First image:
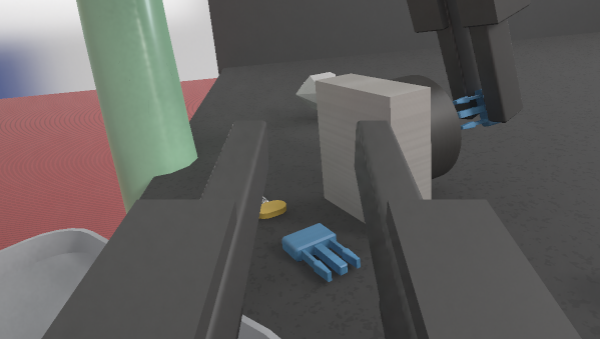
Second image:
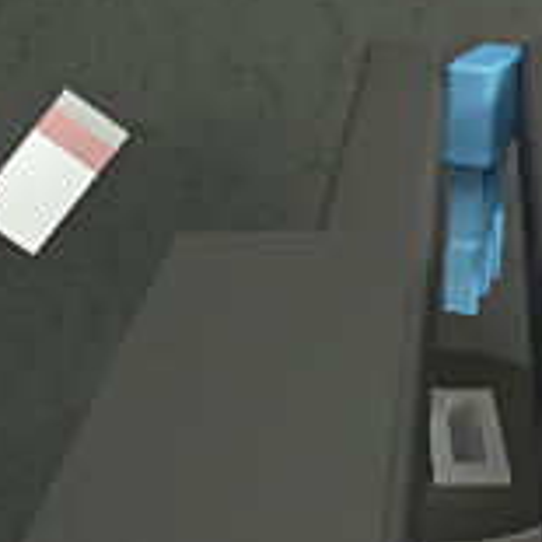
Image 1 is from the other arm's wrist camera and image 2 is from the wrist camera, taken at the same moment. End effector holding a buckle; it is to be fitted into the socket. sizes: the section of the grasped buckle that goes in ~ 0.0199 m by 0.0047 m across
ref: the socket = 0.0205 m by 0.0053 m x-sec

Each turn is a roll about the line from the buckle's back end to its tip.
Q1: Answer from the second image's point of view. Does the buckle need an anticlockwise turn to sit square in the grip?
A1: Yes
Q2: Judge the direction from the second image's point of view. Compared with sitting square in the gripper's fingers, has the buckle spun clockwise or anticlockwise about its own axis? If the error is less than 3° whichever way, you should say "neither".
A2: Clockwise
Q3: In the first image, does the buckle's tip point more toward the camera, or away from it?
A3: Toward
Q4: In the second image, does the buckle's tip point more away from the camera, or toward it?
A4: Away
